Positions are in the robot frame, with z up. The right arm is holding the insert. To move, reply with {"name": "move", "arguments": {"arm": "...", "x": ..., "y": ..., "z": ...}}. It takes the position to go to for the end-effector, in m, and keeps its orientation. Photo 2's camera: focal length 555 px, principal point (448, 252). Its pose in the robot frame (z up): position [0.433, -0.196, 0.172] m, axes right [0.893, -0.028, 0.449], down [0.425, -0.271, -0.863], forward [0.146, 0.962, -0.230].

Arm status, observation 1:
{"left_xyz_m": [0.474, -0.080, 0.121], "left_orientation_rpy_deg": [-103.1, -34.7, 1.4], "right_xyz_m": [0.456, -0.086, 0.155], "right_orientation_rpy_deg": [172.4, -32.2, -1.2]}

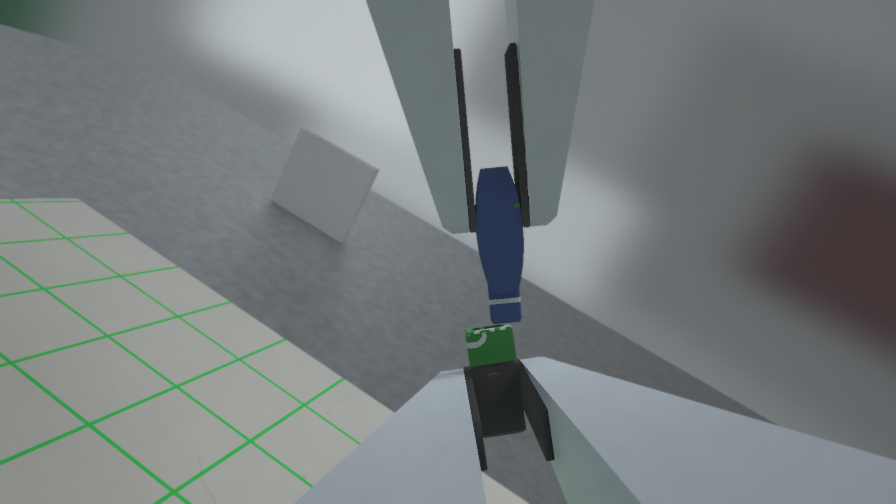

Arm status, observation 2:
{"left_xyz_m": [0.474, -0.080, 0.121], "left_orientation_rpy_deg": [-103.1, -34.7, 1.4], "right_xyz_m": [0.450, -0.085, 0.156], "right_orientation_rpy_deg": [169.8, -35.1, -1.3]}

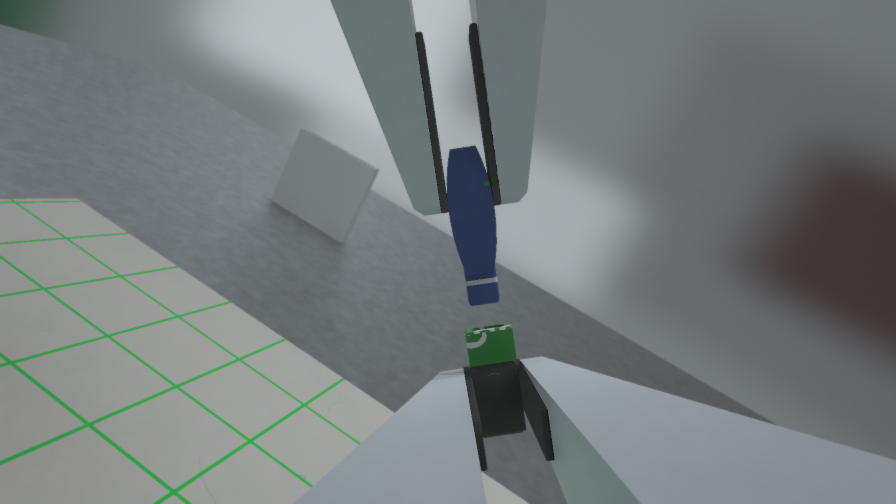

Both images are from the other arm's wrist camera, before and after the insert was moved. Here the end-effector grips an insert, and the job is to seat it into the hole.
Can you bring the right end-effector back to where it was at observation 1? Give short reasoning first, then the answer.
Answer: Now at [0.450, -0.085, 0.156]
Move by [0.006, -0.001, -0.001]
x: 0.450 + 0.006 = 0.456
y: -0.085 - 0.001 = -0.086
z: 0.156 - 0.001 = 0.155
Answer: {"name": "move", "arguments": {"arm": "right", "x": 0.456, "y": -0.086, "z": 0.155}}

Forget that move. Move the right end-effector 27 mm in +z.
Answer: {"name": "move", "arguments": {"arm": "right", "x": 0.450, "y": -0.085, "z": 0.183}}

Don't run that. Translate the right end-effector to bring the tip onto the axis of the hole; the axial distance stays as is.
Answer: {"name": "move", "arguments": {"arm": "right", "x": 0.451, "y": -0.077, "z": 0.155}}
